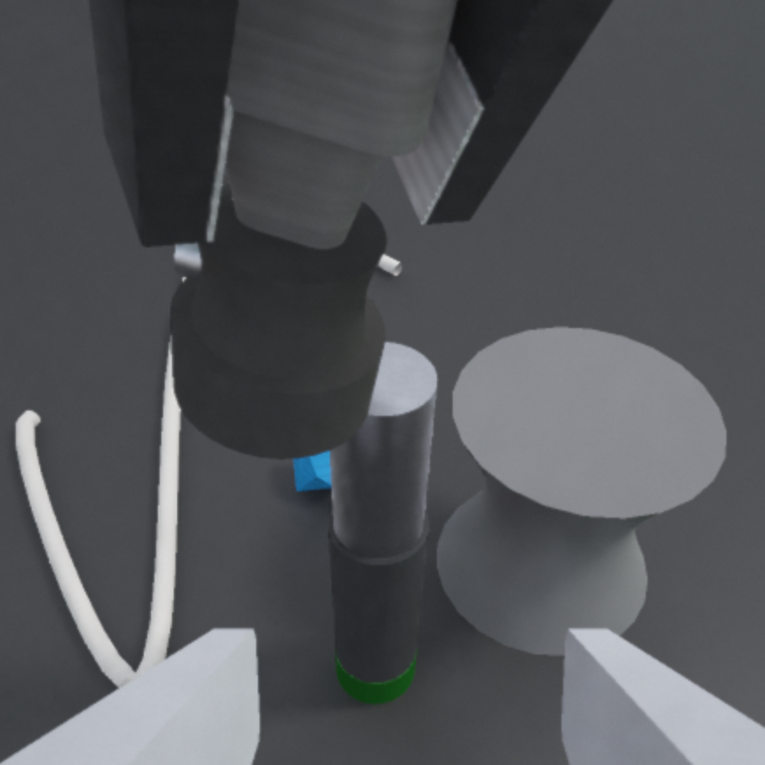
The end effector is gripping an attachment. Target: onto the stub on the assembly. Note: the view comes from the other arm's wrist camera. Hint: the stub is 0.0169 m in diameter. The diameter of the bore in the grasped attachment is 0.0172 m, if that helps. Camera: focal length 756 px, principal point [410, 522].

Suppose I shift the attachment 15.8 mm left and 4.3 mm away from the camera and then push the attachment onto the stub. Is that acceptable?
Not yet. That move goes the wrong way. Swing the attachment's top 10 deg left and 2 deg away from the camera, pivoting on its lower end. Shift the attachment 15.8 mm right and 4.3 mm away from the camera. Then guide it straight on.
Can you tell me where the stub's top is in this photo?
[381, 377]
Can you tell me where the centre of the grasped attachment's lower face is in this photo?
[274, 387]
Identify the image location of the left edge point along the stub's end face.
[325, 379]
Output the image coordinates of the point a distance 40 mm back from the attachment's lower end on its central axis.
[304, 100]
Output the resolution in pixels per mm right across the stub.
6.6
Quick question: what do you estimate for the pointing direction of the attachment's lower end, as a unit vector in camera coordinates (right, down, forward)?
[-0.22, 0.59, 0.78]
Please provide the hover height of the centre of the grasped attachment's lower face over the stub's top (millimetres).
2.5 mm
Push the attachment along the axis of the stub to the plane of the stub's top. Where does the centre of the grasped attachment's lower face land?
[275, 400]
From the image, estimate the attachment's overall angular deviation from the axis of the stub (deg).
10 deg
